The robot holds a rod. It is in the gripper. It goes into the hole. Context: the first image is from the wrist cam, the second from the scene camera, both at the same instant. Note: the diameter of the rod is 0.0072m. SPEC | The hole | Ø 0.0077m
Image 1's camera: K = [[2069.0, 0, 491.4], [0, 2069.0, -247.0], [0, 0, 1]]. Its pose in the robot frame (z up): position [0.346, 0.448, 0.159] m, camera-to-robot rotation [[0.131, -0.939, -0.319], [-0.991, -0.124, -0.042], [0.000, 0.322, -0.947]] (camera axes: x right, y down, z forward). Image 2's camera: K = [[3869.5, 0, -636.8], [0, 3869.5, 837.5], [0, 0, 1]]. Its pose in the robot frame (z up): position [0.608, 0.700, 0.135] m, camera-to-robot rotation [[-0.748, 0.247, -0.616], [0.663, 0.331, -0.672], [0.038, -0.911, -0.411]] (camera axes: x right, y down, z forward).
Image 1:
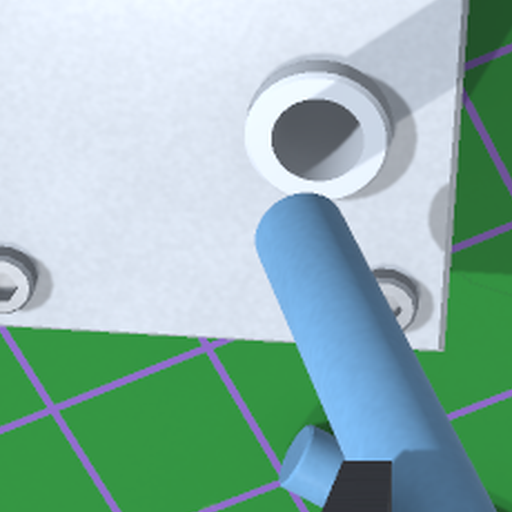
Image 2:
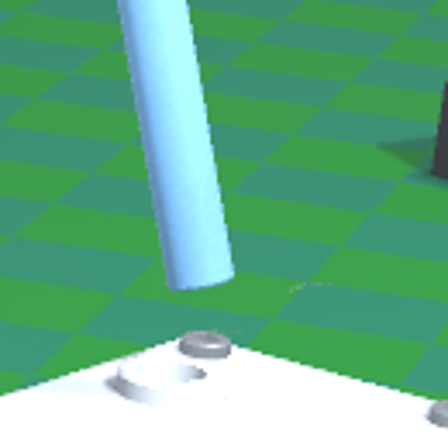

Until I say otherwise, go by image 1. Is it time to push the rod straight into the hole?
Not yet. Tilt the rod's rear end 18° left and 5° away from the camera, pivoting on its tip. Move the rod 2.8 mm towards the camera. Then slide it straight in.
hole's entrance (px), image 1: (317, 140)
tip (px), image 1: (299, 232)
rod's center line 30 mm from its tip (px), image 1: (405, 455)
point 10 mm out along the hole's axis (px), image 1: (307, 204)
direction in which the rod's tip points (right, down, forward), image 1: [-0.32, -0.28, 0.91]
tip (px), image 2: (201, 284)
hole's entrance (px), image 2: (172, 371)
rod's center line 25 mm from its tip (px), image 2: (162, 61)
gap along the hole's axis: 9.6 mm
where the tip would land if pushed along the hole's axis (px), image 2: (190, 367)
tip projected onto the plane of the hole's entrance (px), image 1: (309, 169)
